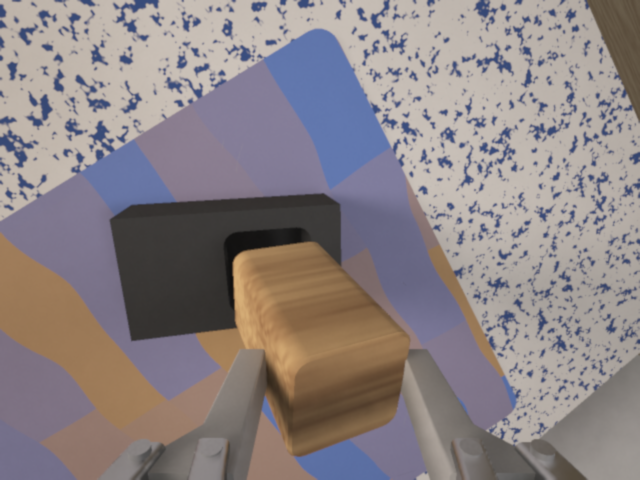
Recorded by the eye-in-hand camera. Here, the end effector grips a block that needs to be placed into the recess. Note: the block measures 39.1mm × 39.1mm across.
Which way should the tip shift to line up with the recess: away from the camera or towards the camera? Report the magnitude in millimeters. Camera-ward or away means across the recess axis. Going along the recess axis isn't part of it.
1 mm away

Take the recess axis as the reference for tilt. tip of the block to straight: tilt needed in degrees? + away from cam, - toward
+13°

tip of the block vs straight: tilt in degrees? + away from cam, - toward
-13°

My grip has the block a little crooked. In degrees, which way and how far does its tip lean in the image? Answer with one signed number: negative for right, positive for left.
10°

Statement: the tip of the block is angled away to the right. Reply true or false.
false

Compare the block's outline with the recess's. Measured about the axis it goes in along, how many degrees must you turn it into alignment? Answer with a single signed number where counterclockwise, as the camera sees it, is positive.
+2 degrees

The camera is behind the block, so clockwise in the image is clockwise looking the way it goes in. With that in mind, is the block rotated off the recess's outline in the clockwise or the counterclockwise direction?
It's rotated off in the clockwise direction.

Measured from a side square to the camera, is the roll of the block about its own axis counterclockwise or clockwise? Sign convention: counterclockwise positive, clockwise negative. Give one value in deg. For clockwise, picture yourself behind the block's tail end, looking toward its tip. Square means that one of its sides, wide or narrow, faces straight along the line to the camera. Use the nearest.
-28

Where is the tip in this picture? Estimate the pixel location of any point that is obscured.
(278, 285)

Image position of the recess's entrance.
(270, 271)

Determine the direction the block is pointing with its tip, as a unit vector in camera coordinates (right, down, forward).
[-0.41, -0.40, 0.82]

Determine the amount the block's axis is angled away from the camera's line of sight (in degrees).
37

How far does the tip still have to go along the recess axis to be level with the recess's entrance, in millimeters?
22 mm

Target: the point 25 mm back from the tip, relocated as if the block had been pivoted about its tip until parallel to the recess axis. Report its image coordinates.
(285, 309)

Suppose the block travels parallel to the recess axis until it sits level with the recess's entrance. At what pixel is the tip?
(273, 268)
